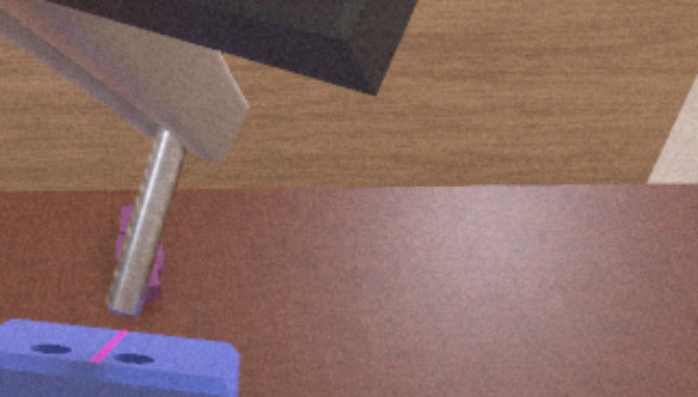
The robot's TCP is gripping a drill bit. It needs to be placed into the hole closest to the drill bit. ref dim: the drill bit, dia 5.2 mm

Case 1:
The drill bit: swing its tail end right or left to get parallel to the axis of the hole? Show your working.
Leading end at [122, 309]
20 mm back along its center line: [163, 170]
If it were straight, that would be at [134, 162]
The difference has a component of 28.9 px right
At about 6.91 px/mm, that's 28.9 / 6.91 = 4.2 mm
Its tail end leans asin(4.2 / 20) = 12° that way, so its leading end points left
Answer: left
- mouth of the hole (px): [133, 358]
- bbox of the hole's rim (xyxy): [113, 353, 154, 363]
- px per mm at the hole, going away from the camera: 1.7
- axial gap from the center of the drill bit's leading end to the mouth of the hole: 6.6 mm
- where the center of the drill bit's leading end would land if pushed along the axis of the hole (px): [118, 361]
